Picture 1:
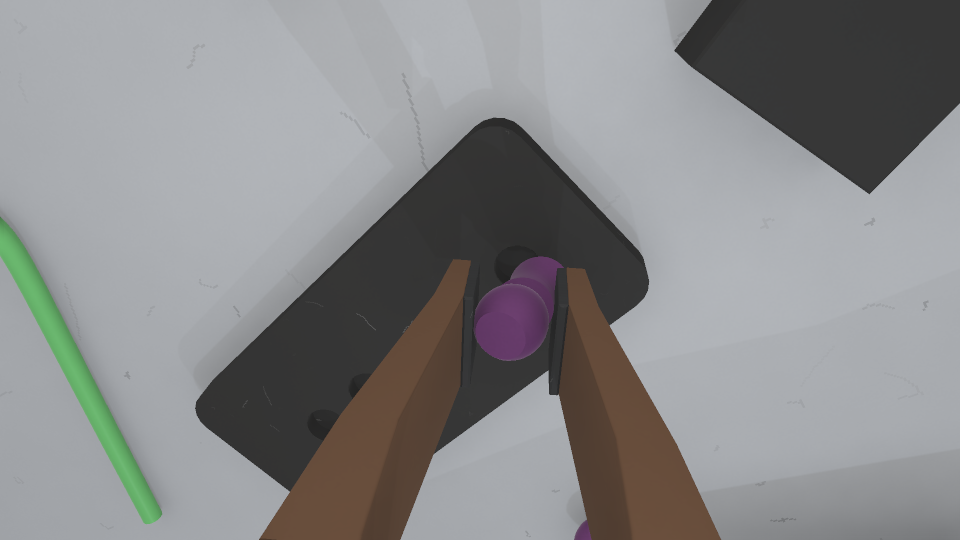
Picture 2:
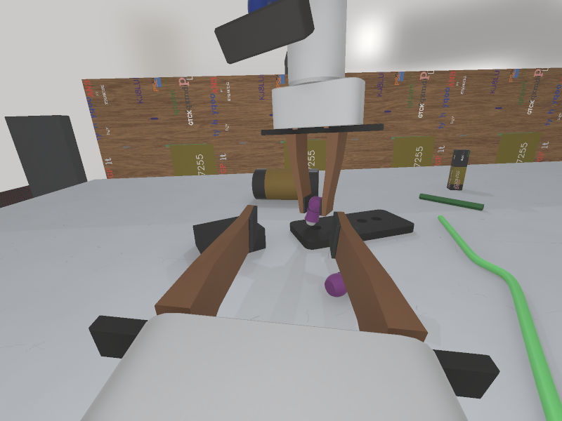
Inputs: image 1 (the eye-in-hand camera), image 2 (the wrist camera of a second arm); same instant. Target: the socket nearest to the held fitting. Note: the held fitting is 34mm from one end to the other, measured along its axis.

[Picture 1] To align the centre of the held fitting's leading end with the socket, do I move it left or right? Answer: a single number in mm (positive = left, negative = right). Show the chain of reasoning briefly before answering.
Tip at (545, 277), socket at (517, 267)
Gap along the axis ≈ 3.8 mm
Pushed straight in, it lands at (545, 271)
Its miss has a component of 27.9 px right
Scale that way ≈ 3.72 px/mm
Offset = 27.9 / 3.72 = 7.5 mm
Answer: 7.5
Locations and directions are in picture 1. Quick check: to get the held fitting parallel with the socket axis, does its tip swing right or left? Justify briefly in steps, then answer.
Tip at (545, 277)
30 mm back along its center line: (505, 328)
If it were straight, that would be at (542, 336)
The difference has a component of 37.6 px left
At about 4.45 px/mm, that's 37.6 / 4.45 = 8.4 mm
Its back end leans asin(8.4 / 30) = 16° that way, so its tip points right
Answer: left
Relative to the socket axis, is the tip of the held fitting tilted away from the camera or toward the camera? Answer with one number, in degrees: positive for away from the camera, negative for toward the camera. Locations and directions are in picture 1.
1
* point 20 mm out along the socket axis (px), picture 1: (513, 303)
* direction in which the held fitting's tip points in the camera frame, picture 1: [0.38, -0.38, 0.84]
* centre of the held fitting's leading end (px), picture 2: (310, 223)
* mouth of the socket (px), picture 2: (316, 227)
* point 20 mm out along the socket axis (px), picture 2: (316, 211)
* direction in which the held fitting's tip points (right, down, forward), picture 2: [-0.20, 0.86, 0.46]
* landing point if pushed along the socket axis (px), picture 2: (310, 226)
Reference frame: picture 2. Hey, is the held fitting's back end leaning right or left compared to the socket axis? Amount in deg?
right, 15°
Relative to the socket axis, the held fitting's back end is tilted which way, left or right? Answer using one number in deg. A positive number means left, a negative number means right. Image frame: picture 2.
-15
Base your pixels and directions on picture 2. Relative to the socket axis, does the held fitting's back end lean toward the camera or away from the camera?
toward
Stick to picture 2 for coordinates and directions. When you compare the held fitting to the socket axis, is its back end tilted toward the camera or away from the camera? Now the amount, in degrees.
toward, 8°
